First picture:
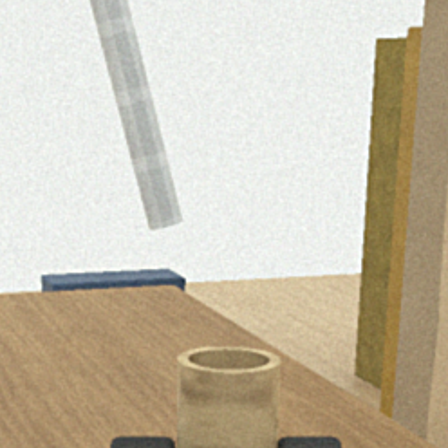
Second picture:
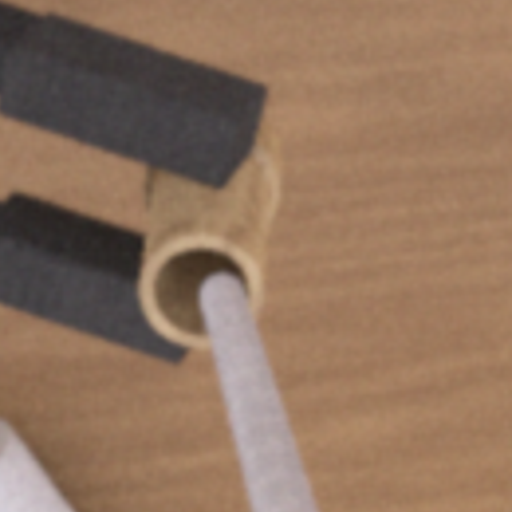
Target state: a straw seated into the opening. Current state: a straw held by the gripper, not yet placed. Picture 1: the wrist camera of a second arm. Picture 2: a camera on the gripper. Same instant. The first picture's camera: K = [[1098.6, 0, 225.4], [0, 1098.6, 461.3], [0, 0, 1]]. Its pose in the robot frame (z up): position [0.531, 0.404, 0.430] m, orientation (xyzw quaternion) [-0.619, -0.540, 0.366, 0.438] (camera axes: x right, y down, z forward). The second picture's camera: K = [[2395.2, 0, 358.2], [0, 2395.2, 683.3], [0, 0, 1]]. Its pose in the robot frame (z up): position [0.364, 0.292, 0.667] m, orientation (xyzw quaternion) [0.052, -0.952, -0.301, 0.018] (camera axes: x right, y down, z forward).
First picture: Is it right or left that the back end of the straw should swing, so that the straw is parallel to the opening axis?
Right
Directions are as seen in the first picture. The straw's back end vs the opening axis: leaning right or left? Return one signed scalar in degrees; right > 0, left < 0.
-15
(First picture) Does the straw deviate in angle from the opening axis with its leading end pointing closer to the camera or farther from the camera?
Closer
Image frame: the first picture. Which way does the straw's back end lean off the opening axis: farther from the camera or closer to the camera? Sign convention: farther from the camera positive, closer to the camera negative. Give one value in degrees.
3
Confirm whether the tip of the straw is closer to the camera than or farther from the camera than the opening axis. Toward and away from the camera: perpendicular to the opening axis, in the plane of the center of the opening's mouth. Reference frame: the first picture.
Farther
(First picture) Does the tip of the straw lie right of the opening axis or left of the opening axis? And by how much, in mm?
10 mm left
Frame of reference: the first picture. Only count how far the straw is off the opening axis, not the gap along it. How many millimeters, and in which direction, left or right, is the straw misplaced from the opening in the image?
10 mm, left
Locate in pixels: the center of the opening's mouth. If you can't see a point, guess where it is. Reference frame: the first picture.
[228, 359]
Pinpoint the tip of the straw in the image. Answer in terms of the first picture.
[166, 225]
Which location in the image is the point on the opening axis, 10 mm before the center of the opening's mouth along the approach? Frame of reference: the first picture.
[230, 295]
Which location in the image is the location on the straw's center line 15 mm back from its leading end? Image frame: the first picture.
[140, 123]
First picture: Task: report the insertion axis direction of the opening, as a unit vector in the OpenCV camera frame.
[-0.02, 0.94, 0.34]
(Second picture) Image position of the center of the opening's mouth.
[202, 292]
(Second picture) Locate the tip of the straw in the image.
[222, 296]
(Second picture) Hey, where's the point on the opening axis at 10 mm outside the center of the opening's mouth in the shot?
[198, 327]
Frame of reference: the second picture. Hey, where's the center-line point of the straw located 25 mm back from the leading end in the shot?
[236, 344]
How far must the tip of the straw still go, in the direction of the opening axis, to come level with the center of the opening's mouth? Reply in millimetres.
20 mm
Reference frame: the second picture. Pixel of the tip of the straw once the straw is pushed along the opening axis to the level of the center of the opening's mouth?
[227, 225]
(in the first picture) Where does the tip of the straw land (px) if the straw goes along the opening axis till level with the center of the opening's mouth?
[165, 355]
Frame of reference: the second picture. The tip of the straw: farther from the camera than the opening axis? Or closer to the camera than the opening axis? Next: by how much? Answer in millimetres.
10 mm closer
